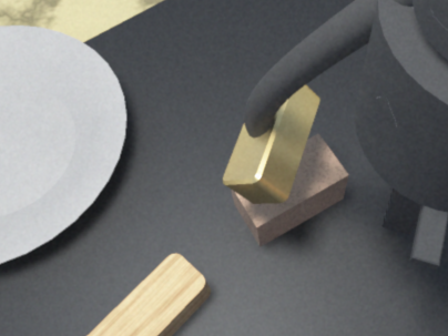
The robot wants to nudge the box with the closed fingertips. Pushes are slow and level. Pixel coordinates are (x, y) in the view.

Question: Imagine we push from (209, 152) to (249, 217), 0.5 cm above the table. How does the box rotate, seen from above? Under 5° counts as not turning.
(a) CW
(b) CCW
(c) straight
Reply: b
